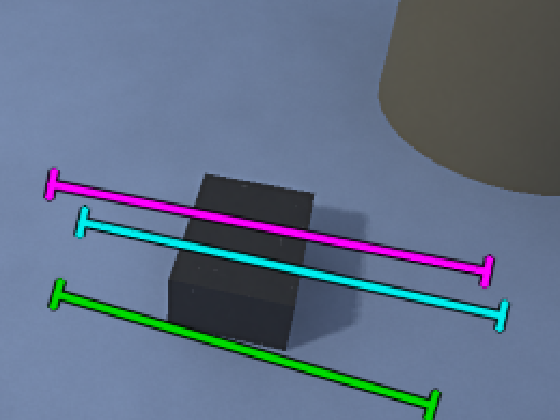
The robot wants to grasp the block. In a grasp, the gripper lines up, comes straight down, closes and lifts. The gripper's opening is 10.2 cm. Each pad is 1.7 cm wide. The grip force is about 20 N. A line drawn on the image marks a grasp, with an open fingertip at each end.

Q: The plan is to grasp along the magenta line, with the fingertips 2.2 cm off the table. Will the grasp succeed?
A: No.
